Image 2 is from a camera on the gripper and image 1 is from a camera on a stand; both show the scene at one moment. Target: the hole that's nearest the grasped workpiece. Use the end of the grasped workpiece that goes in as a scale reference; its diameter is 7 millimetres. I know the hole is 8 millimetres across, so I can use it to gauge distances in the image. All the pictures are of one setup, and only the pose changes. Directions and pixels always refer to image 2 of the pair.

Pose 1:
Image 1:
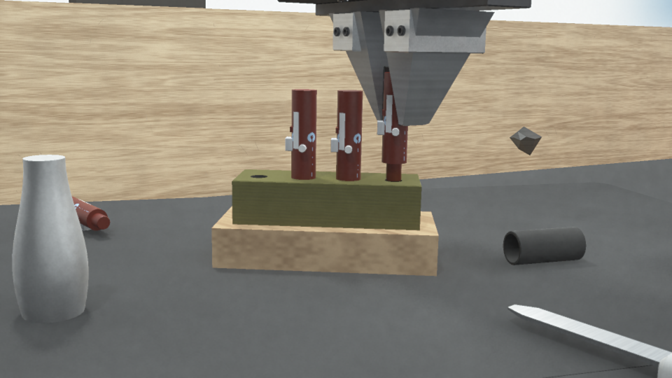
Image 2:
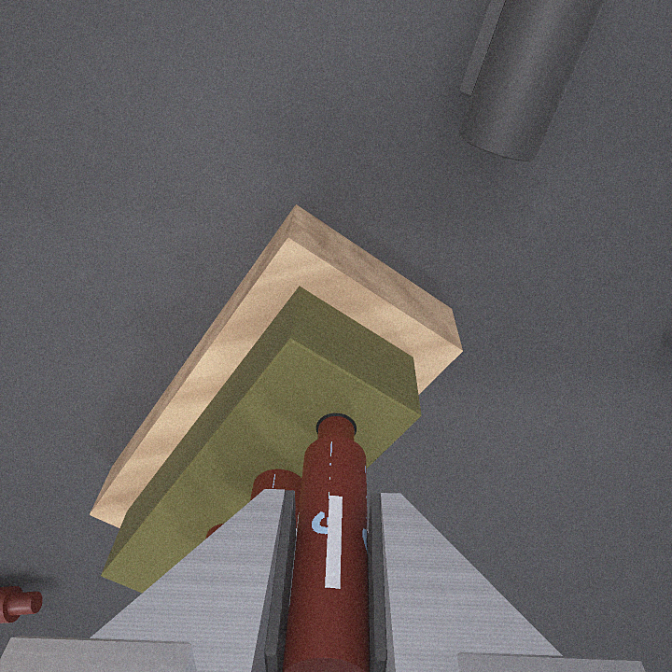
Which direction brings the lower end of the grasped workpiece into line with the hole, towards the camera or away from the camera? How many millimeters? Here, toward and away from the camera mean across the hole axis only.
0 mm

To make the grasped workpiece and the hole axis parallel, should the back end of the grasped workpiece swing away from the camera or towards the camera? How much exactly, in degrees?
0°

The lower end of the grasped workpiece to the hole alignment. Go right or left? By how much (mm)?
0 mm

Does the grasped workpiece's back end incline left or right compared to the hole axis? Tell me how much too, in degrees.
0°

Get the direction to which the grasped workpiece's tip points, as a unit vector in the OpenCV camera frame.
[0.03, -0.54, 0.84]

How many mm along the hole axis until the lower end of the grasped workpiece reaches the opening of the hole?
0 mm

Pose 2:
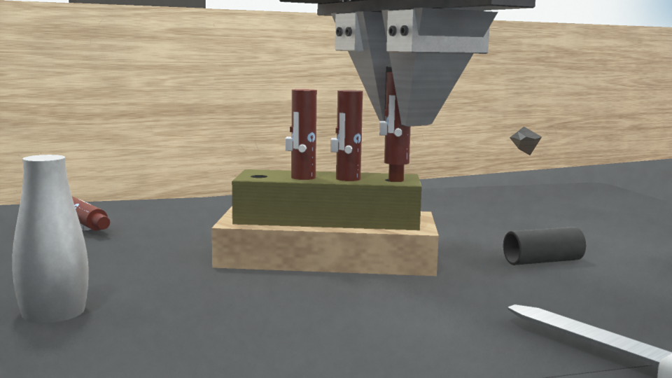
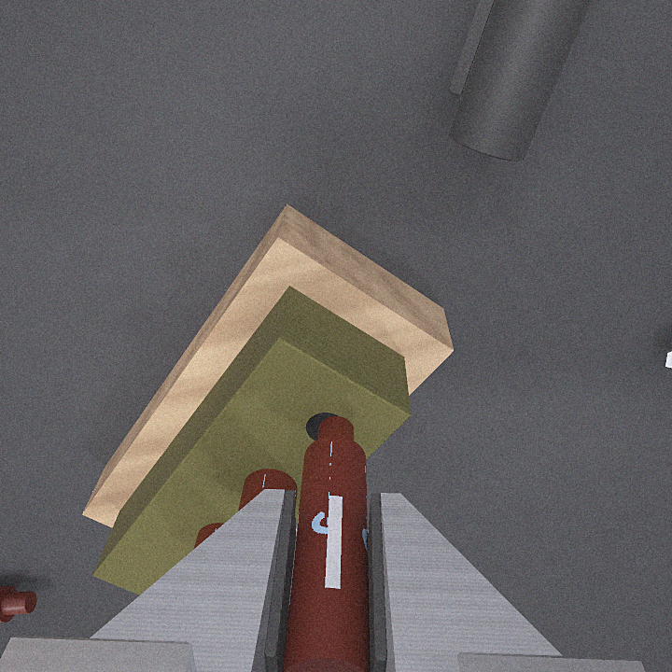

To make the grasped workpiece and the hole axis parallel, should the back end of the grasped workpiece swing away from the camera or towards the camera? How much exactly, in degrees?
0°

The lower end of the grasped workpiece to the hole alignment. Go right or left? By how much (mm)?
left, 2 mm

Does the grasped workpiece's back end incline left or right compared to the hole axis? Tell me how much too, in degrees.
0°

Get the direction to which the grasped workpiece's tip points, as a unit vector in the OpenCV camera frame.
[0.03, -0.54, 0.84]

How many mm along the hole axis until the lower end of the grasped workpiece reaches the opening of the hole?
0 mm

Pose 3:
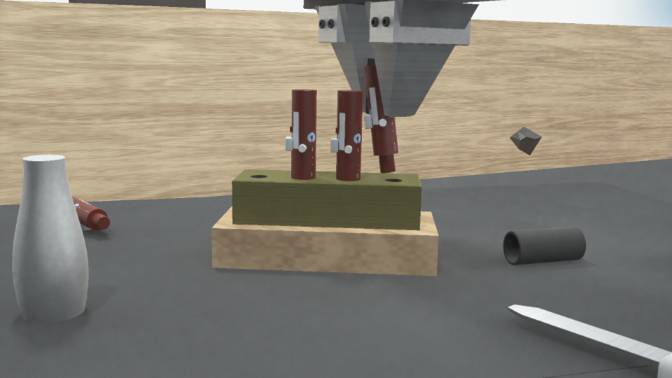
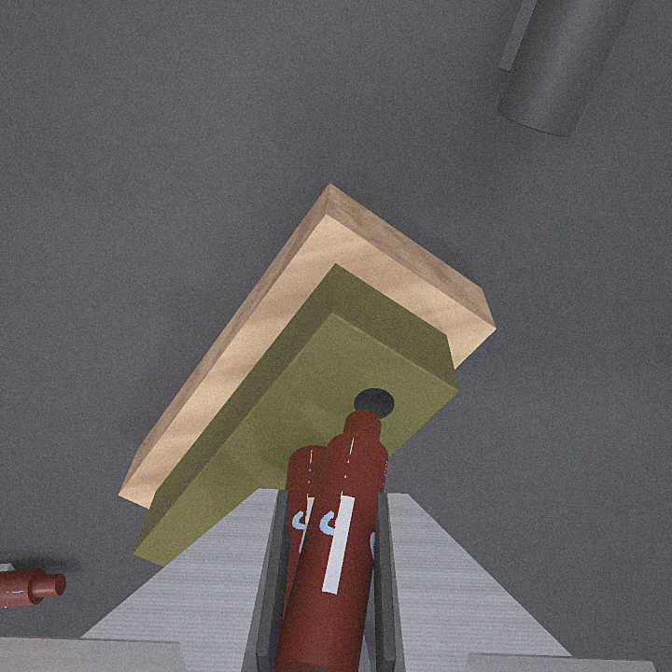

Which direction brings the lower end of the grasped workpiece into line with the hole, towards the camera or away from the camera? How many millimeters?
towards, 2 mm

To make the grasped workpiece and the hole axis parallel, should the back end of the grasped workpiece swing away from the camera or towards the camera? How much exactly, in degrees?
towards, 3°

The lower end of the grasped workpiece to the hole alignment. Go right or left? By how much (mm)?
right, 2 mm

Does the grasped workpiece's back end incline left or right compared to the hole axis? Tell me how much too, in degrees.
left, 9°

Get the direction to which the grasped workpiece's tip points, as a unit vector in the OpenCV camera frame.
[0.18, -0.59, 0.79]

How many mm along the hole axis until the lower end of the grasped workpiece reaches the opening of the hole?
4 mm

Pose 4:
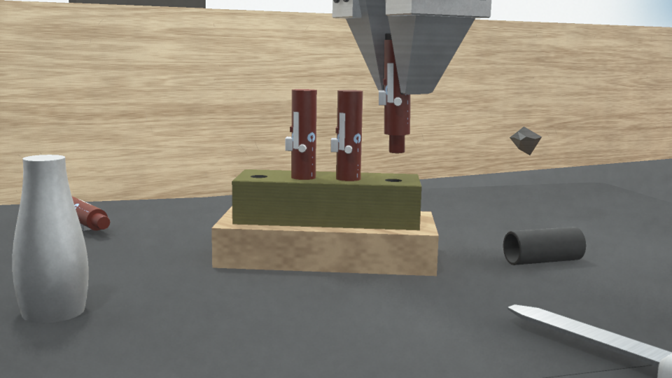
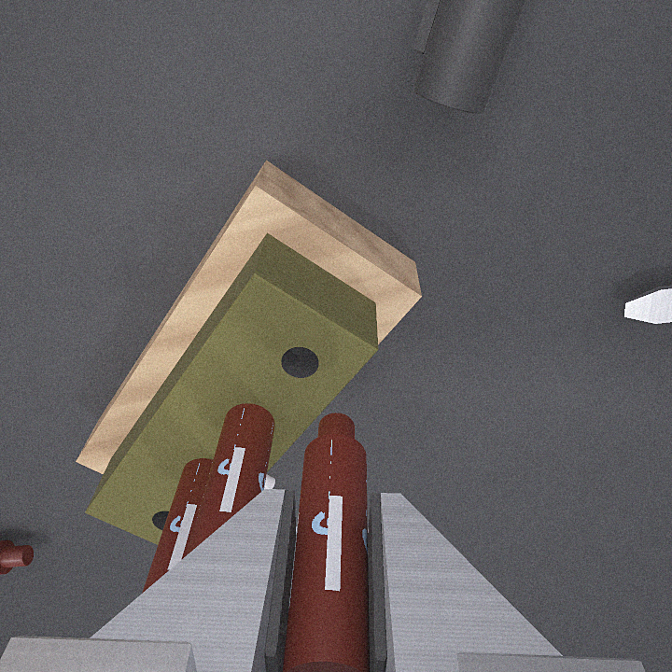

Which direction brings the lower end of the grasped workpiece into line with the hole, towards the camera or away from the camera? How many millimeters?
towards, 4 mm

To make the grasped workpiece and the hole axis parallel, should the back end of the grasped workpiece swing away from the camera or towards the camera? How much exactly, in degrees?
towards, 2°

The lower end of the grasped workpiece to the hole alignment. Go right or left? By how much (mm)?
left, 8 mm

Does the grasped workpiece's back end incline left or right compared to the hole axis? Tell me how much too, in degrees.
0°

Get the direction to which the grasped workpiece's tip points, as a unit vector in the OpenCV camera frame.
[0.03, -0.57, 0.82]

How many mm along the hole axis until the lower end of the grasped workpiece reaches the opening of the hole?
14 mm
